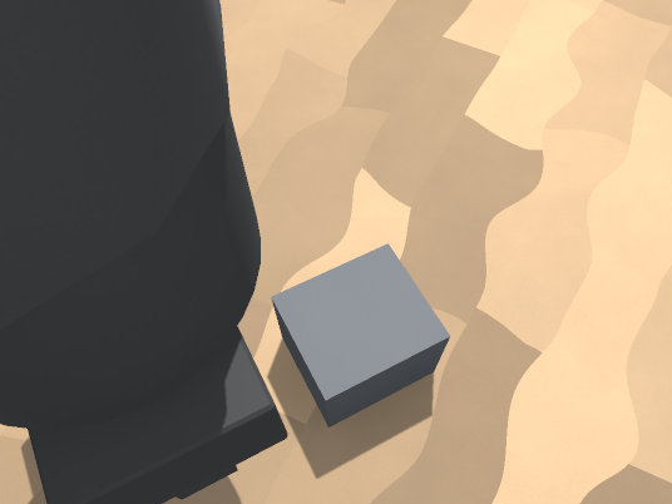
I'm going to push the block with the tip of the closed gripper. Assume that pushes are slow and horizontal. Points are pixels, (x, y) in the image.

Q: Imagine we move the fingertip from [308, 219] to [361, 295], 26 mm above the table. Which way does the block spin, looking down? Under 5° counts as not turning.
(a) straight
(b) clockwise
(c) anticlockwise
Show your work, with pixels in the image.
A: In the image, it goes mostly down.
The center of mass is at [358, 337]. Projected to the push's height, it's at [358, 328].
The push's line passes right of the center of mass.
Pushing down, right of the center of mass, turns it clockwise.
Answer: b
